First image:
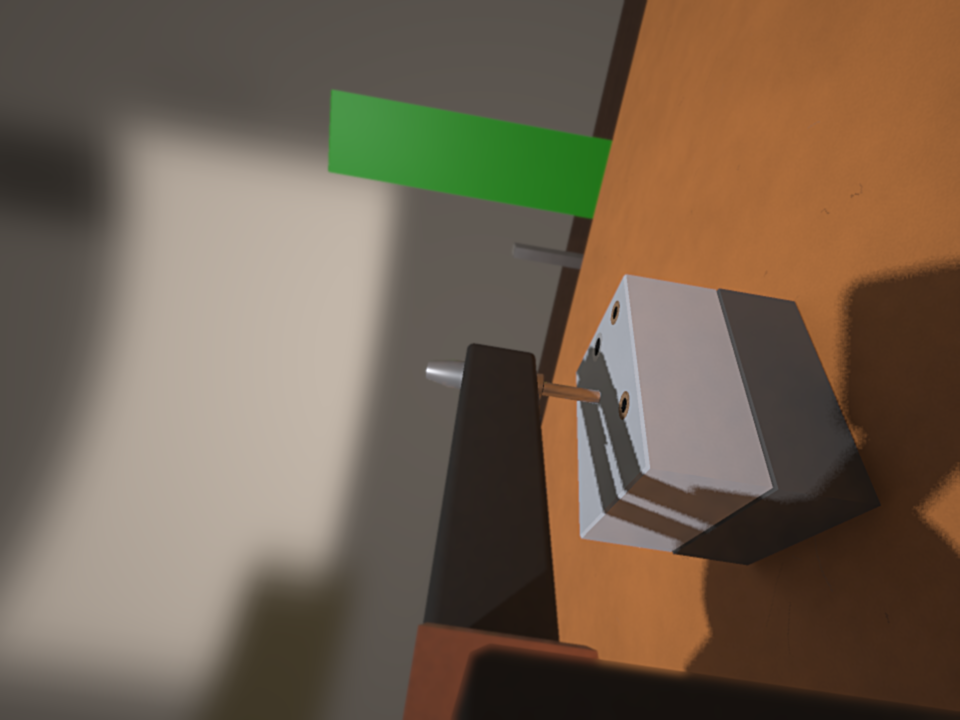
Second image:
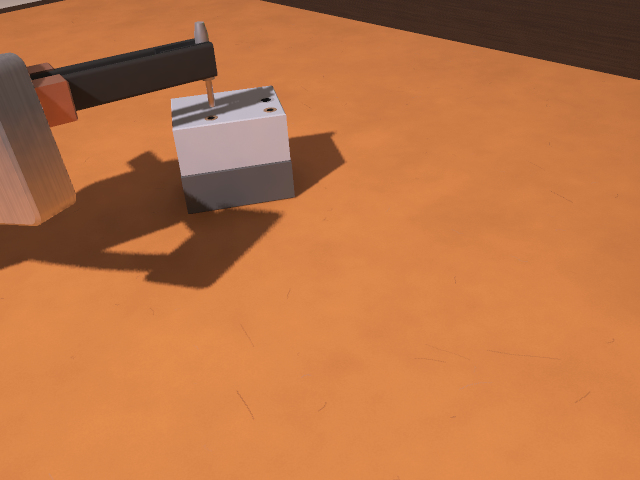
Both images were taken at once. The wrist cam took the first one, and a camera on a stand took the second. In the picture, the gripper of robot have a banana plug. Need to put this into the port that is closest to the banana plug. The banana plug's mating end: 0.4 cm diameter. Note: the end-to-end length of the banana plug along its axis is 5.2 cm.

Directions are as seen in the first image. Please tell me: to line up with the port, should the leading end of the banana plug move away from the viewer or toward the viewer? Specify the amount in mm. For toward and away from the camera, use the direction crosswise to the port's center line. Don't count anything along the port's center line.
1.8 mm toward
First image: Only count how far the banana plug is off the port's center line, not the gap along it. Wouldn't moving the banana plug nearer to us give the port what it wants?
Yes
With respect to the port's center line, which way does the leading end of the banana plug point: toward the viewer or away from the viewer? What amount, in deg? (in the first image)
0.0°
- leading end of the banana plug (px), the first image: (599, 397)
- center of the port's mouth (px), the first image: (624, 405)
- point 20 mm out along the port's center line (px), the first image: (557, 394)
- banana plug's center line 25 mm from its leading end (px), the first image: (517, 384)
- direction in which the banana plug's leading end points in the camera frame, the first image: [0.99, 0.16, 0.04]
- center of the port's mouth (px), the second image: (211, 118)
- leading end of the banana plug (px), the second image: (212, 106)
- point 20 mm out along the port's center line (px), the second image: (206, 87)
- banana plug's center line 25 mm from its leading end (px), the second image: (206, 67)
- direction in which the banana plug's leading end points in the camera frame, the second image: [0.06, 0.84, 0.54]
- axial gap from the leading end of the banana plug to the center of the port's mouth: 7.0 mm
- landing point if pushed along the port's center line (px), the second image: (214, 117)
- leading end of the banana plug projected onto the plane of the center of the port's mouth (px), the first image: (622, 401)
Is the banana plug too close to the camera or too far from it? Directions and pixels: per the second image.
Too far
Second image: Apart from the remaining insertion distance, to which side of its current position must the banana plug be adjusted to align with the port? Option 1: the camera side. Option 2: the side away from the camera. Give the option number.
1
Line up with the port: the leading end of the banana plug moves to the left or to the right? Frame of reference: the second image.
left
